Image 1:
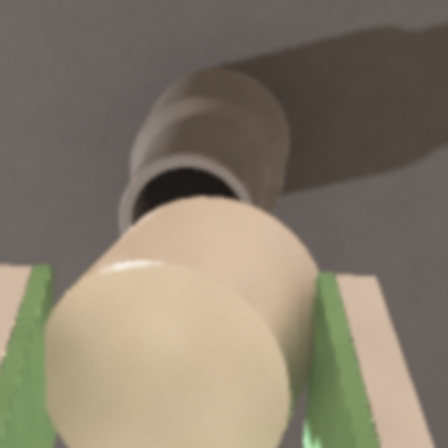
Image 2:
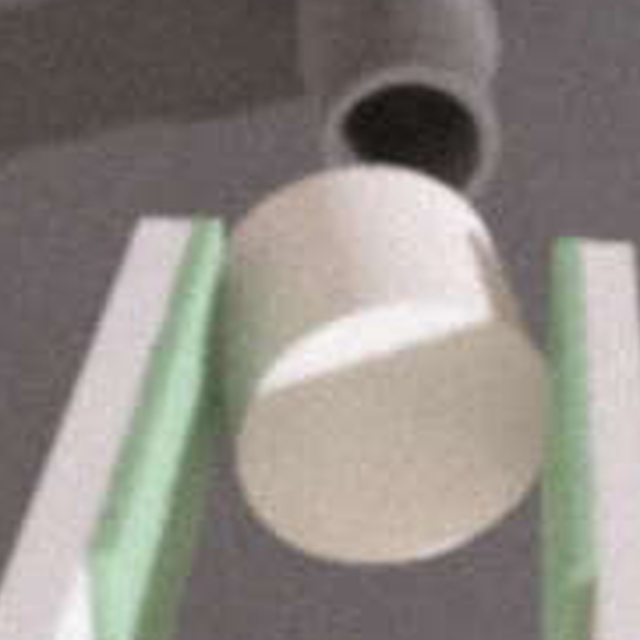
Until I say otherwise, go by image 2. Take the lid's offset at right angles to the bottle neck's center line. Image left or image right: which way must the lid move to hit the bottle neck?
Image right
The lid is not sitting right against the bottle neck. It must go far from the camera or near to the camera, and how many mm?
Far from the camera, by 1 mm.
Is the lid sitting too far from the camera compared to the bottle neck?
No
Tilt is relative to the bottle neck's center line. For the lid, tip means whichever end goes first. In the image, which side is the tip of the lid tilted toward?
Left
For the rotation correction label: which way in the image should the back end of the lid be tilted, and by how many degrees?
Left, 9°
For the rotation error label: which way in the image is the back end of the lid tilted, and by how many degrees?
Right, 9°
